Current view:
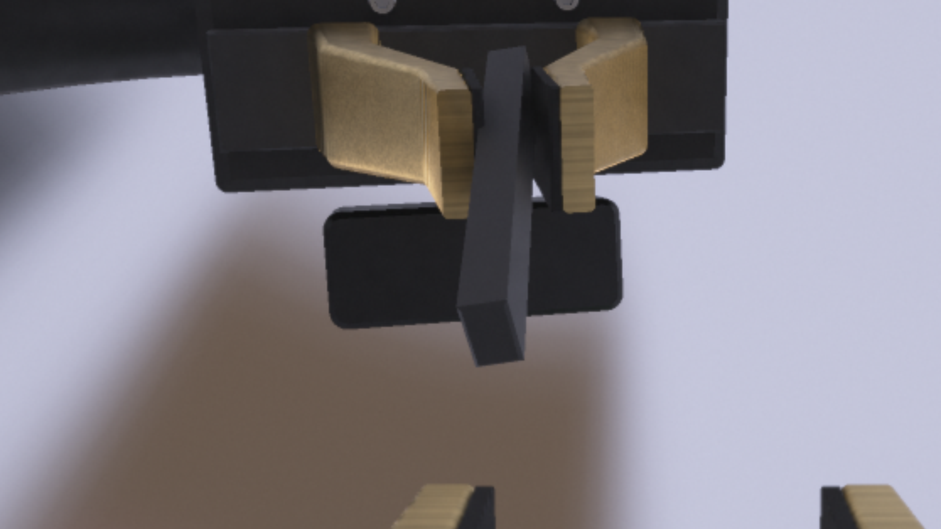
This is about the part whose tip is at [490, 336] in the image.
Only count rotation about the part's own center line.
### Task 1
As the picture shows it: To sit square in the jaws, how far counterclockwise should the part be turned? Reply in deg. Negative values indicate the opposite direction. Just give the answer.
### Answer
-13
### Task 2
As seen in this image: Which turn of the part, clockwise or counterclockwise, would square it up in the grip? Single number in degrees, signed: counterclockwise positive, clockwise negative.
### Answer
-13
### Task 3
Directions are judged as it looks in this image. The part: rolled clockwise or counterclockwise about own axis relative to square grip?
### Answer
Counterclockwise
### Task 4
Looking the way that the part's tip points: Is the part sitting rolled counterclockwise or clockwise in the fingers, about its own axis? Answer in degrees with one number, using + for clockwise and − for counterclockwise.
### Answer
13
